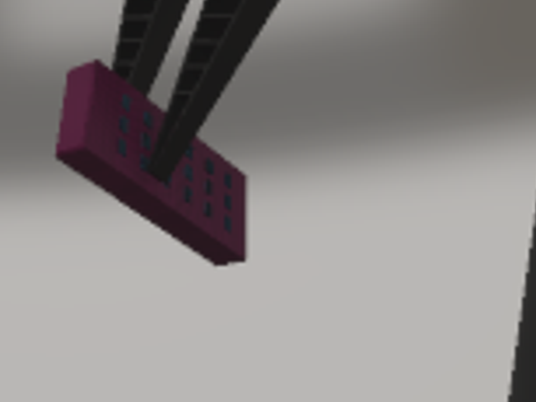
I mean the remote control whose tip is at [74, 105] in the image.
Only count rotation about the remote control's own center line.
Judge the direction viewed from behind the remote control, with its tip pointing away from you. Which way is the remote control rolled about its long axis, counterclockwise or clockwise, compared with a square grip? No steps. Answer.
clockwise
